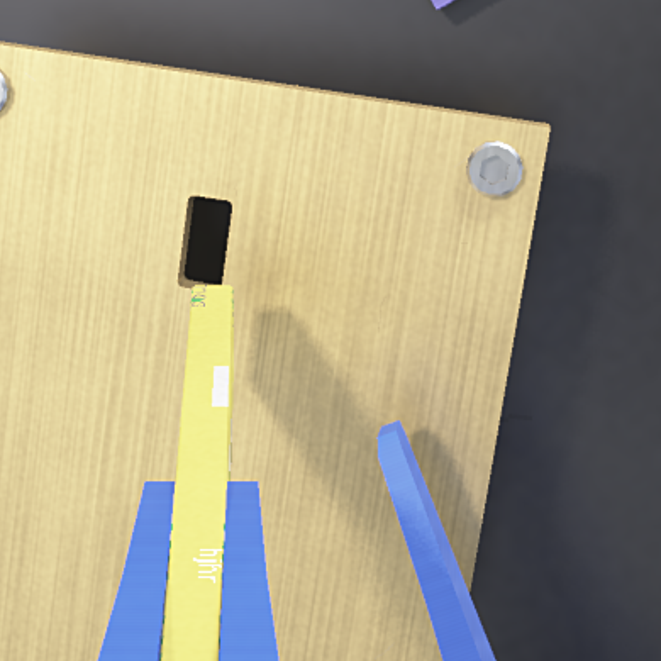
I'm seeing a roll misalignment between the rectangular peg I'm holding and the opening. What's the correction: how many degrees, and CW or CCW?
7° CW
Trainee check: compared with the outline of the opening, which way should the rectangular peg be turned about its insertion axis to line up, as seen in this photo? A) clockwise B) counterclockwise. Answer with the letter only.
A
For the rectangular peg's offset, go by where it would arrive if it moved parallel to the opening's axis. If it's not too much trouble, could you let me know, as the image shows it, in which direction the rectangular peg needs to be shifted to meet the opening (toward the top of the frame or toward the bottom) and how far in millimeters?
Toward the top of the frame, 6.9 mm
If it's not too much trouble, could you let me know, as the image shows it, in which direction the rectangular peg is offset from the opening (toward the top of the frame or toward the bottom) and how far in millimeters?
Toward the bottom of the frame, 6.9 mm
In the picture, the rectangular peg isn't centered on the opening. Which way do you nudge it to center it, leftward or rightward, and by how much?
Leftward, 3.3 mm
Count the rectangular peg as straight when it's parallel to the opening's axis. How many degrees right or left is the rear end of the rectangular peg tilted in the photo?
7° right.
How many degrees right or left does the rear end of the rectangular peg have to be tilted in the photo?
7° left.
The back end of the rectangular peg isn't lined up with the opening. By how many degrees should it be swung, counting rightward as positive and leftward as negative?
-7°
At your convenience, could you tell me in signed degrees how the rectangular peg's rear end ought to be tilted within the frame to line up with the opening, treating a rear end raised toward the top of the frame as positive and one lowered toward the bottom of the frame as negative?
+14°
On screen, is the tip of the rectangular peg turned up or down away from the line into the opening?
up
